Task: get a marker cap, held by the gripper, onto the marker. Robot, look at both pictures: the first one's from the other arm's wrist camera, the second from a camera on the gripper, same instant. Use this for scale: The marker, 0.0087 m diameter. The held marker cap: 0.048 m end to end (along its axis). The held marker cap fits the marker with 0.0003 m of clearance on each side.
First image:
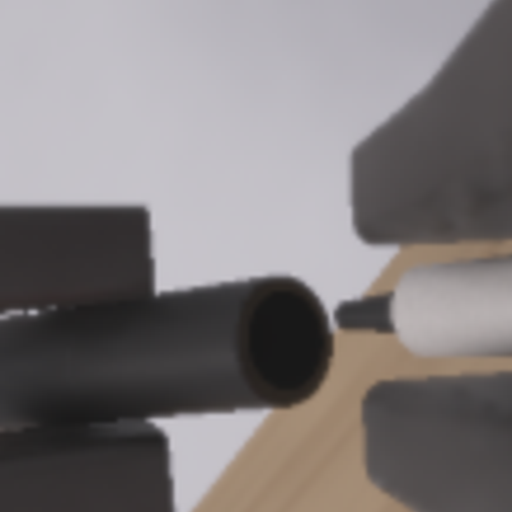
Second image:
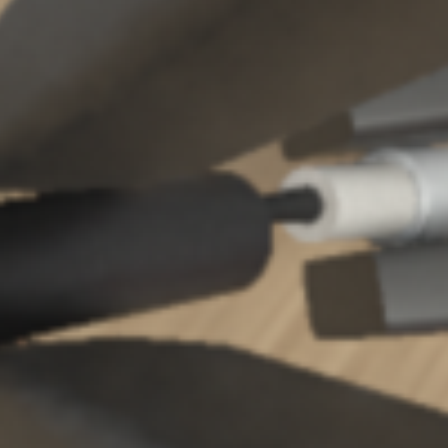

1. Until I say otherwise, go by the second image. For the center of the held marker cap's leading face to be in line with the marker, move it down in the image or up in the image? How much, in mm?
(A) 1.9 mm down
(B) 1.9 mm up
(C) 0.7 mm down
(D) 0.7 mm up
B
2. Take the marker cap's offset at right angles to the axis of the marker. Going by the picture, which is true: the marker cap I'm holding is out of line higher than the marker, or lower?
lower
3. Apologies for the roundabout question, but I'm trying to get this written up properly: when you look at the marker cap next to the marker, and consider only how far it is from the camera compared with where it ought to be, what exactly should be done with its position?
Move it farther from the camera
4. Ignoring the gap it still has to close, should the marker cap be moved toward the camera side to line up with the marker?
No
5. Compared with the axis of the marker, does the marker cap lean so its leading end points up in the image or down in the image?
up
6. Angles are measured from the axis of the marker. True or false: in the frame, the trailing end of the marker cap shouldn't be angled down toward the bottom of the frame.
True
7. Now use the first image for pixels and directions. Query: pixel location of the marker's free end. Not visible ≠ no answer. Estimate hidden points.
[344, 315]
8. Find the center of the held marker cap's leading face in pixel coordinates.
[286, 340]
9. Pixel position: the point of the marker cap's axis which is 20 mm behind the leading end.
[153, 355]
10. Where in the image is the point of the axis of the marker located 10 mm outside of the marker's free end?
[269, 320]
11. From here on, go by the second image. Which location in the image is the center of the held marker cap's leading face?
[224, 231]
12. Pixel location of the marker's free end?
[252, 209]
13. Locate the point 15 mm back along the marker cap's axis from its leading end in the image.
[126, 248]
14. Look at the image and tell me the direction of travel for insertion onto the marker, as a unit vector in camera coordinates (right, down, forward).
[0.68, 0.00, 0.73]
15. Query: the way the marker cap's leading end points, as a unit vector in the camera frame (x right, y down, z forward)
[0.69, -0.05, 0.72]
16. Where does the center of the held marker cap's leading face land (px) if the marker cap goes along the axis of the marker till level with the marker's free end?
[264, 227]
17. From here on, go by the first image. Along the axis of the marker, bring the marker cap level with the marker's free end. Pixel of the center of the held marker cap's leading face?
[336, 337]
